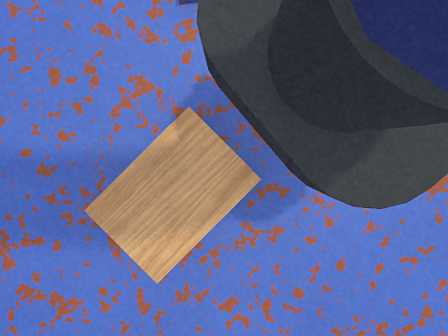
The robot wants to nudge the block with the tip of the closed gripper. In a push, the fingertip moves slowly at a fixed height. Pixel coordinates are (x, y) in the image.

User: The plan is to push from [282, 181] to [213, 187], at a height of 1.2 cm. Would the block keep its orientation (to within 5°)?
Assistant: No
